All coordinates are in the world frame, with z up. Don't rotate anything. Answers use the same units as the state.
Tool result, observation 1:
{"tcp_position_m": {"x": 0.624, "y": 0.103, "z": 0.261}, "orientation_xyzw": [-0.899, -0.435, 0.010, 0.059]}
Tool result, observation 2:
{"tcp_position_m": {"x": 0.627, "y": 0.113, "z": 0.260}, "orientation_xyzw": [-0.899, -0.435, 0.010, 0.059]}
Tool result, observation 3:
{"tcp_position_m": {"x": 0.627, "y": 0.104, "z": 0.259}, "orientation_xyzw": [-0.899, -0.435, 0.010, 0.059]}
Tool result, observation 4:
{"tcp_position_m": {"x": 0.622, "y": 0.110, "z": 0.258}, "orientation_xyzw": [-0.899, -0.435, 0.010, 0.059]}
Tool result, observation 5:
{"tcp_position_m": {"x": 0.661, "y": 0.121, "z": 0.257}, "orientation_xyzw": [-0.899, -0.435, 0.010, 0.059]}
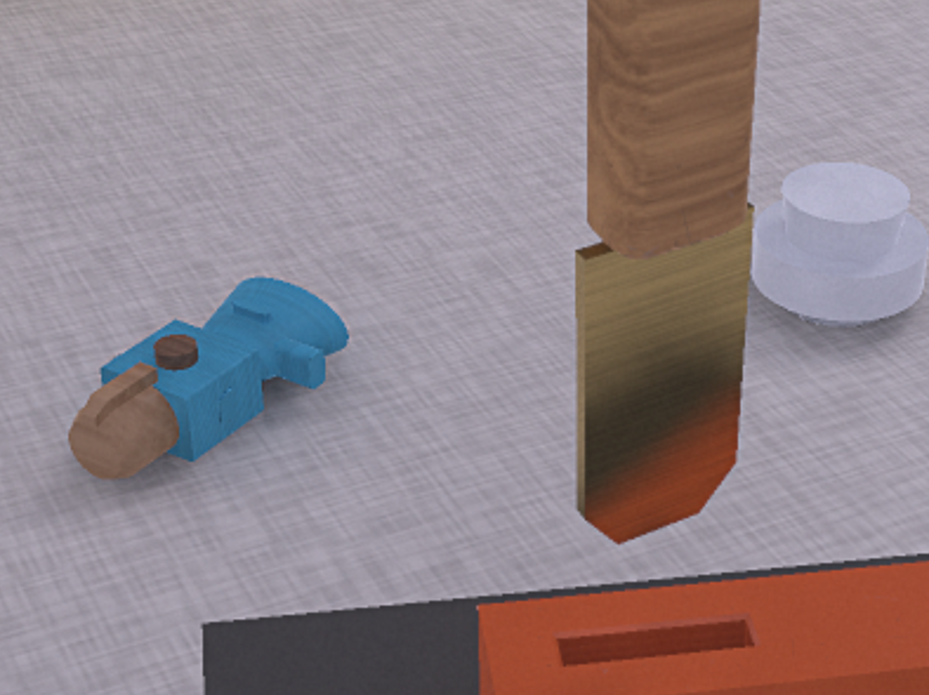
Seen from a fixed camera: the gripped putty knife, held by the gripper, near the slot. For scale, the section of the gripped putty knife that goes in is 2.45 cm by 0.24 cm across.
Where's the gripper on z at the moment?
0.257 m
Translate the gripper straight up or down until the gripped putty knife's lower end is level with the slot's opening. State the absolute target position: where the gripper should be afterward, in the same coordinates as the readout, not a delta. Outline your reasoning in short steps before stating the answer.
Now at {"x": 0.661, "y": 0.121, "z": 0.257}
Move by {"x": 0.000, "y": 0.000, "z": -0.017}
x: 0.661 + 0.000 = 0.661
y: 0.121 + 0.000 = 0.121
z: 0.257 - 0.017 = 0.240
So: {"x": 0.661, "y": 0.121, "z": 0.240}
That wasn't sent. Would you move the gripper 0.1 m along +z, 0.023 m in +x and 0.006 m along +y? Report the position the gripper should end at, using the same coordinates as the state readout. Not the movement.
{"x": 0.684, "y": 0.127, "z": 0.357}
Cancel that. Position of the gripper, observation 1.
{"x": 0.624, "y": 0.103, "z": 0.261}
